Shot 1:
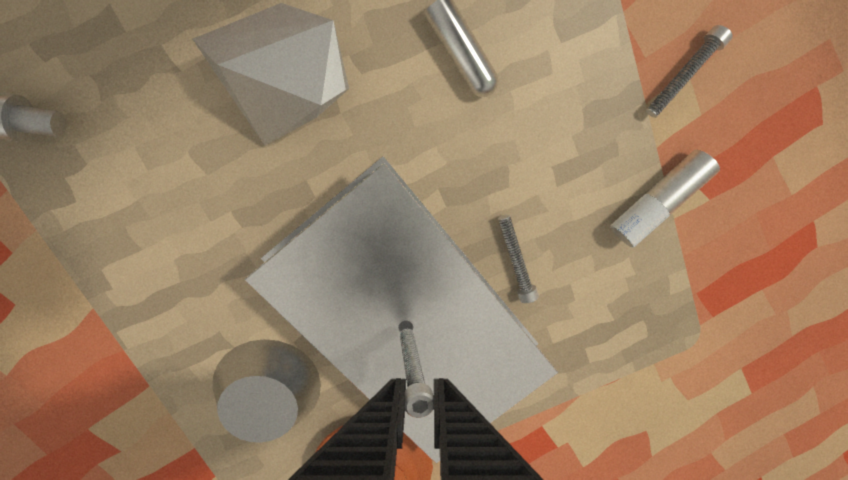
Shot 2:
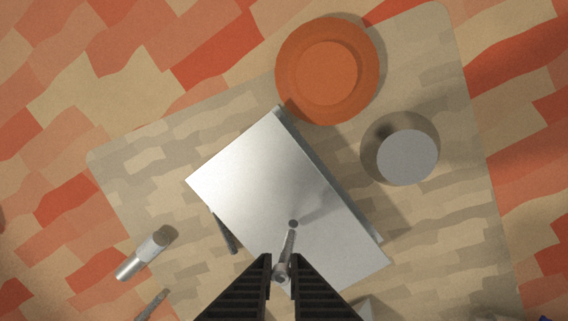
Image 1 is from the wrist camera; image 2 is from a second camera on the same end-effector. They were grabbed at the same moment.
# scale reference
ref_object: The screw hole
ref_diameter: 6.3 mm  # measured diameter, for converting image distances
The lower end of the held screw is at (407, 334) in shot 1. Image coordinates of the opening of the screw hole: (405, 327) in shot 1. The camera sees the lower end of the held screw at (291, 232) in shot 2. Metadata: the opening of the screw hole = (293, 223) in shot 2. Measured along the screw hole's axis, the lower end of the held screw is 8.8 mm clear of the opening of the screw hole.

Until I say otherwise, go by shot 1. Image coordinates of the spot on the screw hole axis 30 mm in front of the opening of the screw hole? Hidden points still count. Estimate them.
(411, 366)
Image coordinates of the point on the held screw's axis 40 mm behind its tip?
(418, 400)
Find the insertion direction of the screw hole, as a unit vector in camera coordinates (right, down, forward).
[-0.11, -0.28, 0.95]
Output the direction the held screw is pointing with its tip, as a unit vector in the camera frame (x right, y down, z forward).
[-0.14, -0.31, 0.94]
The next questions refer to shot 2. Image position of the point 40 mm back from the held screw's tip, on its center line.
(281, 274)
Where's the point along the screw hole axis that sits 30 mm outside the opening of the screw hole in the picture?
(287, 251)
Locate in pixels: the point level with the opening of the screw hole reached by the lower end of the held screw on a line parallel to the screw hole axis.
(293, 225)
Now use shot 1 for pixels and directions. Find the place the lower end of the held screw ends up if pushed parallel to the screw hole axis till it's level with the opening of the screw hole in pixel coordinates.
(405, 324)
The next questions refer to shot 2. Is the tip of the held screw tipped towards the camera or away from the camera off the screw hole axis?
away
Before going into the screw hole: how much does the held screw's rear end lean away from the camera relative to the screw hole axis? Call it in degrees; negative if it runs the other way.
-2
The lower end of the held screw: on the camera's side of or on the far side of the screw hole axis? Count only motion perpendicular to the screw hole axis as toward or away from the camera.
far side
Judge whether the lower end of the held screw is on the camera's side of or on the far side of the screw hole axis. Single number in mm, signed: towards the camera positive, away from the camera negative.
-1.2
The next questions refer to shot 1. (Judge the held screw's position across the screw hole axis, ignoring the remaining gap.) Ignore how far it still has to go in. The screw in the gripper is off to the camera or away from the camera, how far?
To the camera, 1.2 mm.
